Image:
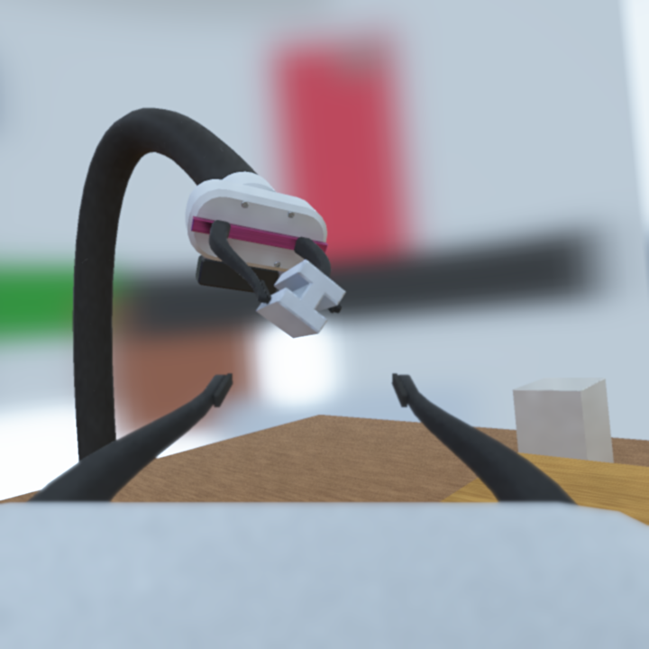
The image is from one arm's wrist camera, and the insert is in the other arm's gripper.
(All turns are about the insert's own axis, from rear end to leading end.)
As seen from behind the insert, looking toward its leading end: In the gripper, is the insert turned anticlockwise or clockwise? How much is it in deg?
anticlockwise, 30°

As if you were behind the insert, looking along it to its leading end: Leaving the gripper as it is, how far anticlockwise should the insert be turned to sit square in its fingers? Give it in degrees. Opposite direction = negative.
-30

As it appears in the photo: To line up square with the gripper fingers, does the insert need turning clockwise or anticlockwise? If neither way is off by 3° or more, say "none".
anticlockwise

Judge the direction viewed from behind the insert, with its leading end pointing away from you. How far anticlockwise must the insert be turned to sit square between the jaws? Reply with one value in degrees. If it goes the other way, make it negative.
-30
